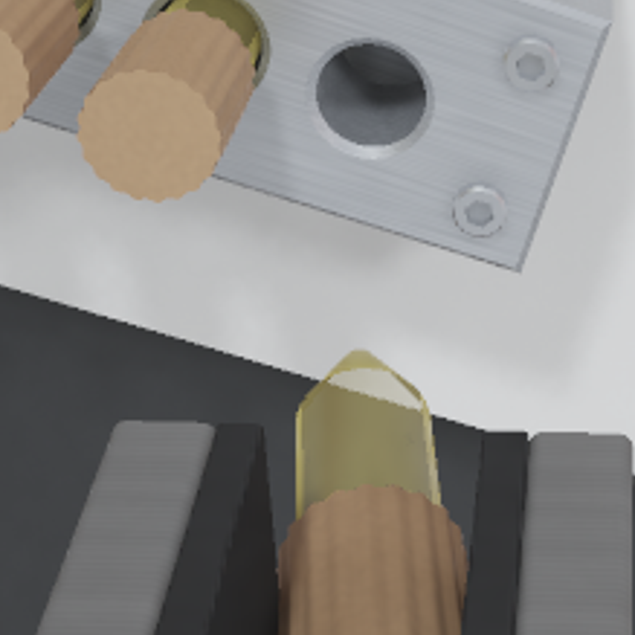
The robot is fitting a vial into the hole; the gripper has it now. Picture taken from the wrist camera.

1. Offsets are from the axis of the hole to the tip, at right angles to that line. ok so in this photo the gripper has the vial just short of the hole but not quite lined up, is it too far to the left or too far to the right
too far to the right

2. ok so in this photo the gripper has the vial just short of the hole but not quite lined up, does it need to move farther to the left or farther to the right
farther to the left

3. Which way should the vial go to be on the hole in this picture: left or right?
left

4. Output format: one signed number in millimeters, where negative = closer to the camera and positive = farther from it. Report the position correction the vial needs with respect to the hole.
-2.5

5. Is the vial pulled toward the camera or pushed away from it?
pushed

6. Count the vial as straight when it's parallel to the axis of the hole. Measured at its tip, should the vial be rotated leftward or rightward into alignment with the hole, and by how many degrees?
Rightward, 10°

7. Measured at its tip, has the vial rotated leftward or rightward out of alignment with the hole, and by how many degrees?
Leftward, 10°

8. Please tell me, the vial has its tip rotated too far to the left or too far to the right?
Too far to the left.
